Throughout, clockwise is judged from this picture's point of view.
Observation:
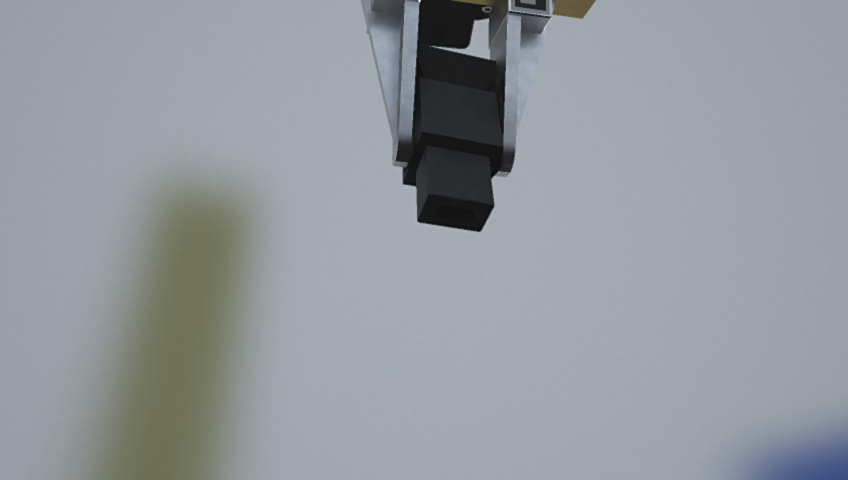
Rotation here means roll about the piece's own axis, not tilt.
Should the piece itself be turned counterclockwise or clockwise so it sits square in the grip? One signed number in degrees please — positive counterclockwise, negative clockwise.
5.6
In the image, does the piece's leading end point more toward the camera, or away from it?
toward
